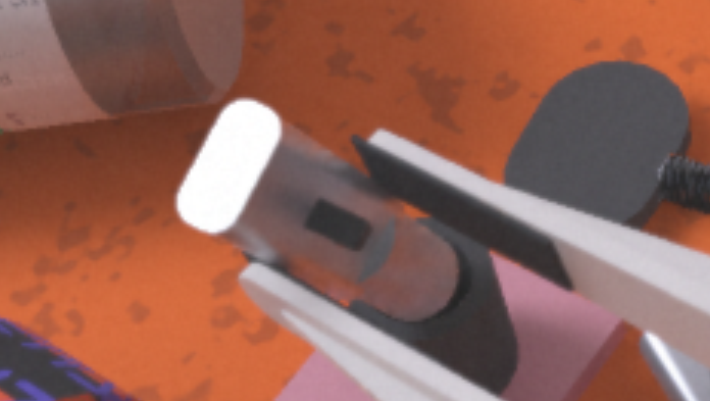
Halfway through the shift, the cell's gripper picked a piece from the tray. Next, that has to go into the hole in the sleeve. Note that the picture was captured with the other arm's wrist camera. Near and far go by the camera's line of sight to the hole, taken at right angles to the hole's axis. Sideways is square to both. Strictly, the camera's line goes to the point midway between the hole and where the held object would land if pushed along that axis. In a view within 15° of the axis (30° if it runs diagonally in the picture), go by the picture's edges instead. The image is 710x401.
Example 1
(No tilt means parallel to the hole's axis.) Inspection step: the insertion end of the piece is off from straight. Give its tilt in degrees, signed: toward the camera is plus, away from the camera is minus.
-13°

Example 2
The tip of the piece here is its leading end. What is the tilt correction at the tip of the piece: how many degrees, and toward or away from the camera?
13° toward the camera

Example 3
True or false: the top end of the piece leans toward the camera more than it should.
True

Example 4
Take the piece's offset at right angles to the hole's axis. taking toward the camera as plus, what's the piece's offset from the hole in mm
+3 mm

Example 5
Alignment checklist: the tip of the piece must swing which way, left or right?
left

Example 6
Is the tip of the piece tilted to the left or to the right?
The tip is tilted to the right.
